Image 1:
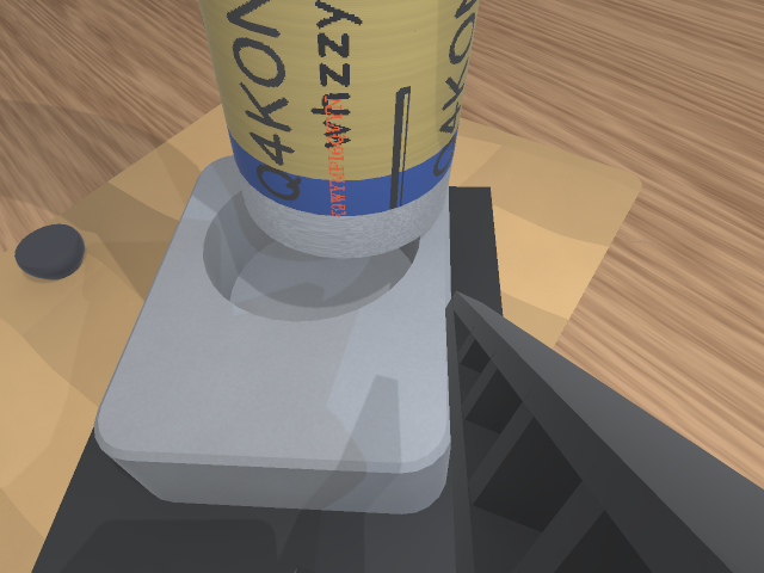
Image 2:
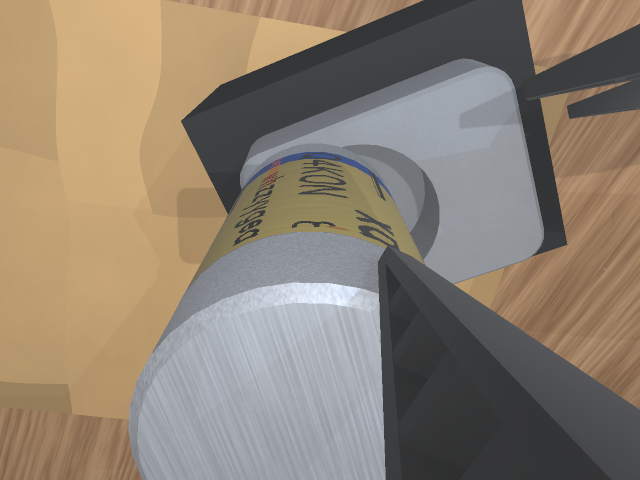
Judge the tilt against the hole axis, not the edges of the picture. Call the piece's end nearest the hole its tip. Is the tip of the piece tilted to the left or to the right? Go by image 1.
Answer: The tip is tilted to the left.
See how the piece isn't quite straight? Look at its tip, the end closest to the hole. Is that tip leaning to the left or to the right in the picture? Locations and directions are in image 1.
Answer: Left
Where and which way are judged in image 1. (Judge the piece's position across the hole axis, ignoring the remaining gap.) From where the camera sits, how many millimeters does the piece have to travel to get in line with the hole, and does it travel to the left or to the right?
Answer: 11 mm, to the left
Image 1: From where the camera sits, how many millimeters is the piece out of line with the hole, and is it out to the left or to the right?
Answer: 11 mm, to the right
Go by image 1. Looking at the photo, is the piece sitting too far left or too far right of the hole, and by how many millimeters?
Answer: Too far right, 11 mm
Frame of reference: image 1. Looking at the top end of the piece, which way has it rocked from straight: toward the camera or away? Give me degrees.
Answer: Toward the camera, 2°
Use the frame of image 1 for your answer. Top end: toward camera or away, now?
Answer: toward
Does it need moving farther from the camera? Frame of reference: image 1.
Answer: No.
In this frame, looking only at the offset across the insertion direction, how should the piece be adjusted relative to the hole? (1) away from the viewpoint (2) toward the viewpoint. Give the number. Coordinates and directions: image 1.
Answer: 2
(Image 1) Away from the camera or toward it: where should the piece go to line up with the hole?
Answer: Toward it
